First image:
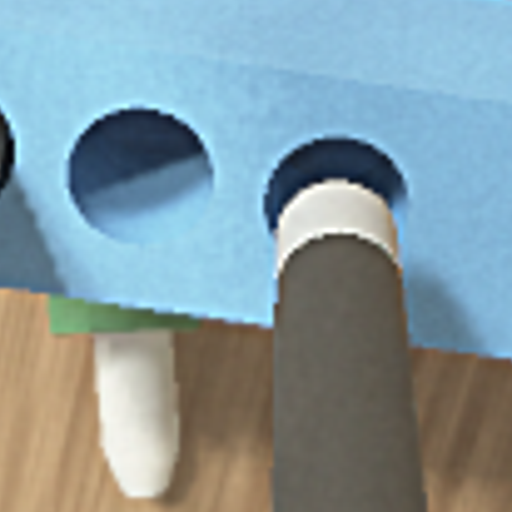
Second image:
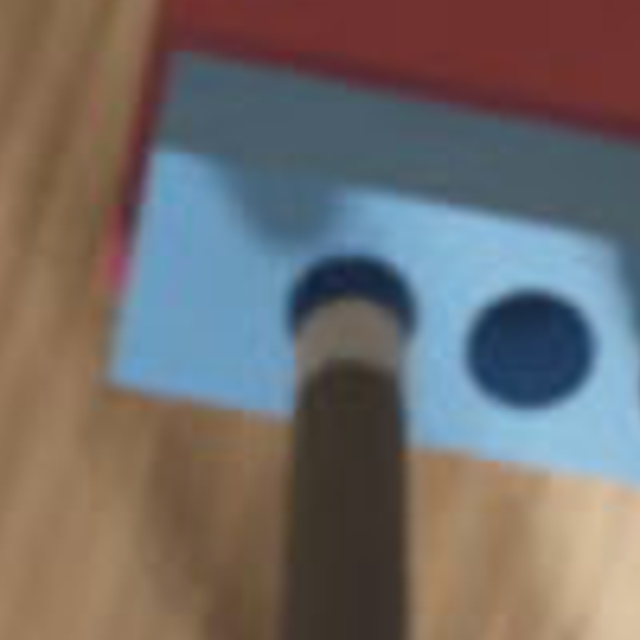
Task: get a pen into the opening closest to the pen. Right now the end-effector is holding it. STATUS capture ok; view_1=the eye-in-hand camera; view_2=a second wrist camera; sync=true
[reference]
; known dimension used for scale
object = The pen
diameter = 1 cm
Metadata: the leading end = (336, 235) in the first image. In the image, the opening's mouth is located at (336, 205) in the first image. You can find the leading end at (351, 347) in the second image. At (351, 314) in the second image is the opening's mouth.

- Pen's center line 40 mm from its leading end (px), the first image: (346, 441)
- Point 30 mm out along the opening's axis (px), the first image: (341, 359)
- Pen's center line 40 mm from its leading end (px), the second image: (345, 573)
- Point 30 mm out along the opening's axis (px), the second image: (349, 454)
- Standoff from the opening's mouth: 7.1 mm
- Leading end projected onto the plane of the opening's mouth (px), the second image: (352, 317)
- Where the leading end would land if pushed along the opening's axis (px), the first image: (335, 202)
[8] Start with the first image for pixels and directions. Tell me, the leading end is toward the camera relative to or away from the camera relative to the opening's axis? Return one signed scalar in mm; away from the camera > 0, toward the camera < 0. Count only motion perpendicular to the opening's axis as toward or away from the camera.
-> -0.2
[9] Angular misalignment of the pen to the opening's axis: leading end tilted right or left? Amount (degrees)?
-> 0°
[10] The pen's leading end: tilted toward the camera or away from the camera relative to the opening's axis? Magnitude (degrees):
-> Away, 3°
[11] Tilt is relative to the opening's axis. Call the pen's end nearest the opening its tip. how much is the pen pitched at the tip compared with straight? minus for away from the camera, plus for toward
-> -3°
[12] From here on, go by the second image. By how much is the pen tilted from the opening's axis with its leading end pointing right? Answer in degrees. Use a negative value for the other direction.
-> 0
